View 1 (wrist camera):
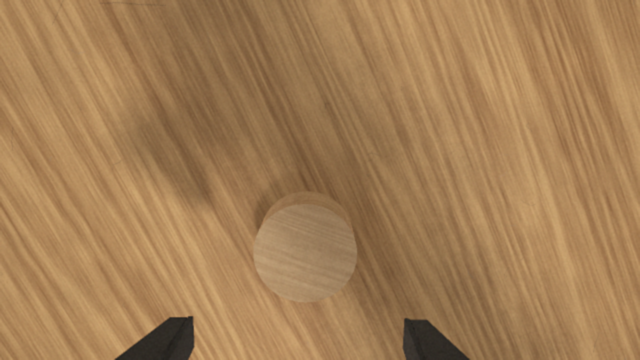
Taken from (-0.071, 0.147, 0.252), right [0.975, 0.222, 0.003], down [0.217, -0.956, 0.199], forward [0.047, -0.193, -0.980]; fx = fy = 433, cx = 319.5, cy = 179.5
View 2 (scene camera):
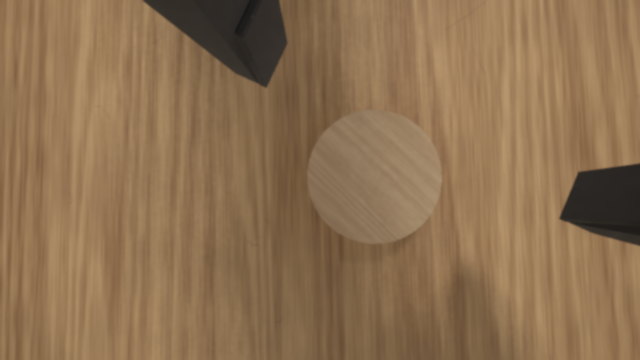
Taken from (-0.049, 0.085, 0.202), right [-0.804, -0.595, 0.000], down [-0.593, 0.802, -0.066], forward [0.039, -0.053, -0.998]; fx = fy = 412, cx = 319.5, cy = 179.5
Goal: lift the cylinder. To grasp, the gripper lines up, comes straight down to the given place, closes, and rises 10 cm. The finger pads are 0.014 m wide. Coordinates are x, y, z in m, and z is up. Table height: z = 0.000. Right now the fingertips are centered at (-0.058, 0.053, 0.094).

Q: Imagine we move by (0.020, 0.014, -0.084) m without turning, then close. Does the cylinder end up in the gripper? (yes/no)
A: no

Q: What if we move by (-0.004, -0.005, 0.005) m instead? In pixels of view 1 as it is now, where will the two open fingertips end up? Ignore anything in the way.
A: (178, 348) and (392, 350)

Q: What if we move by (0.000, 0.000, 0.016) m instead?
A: (181, 355) and (411, 357)

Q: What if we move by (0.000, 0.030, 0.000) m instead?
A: (207, 262) and (423, 264)

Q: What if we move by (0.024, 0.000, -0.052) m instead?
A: (267, 286) and (428, 288)
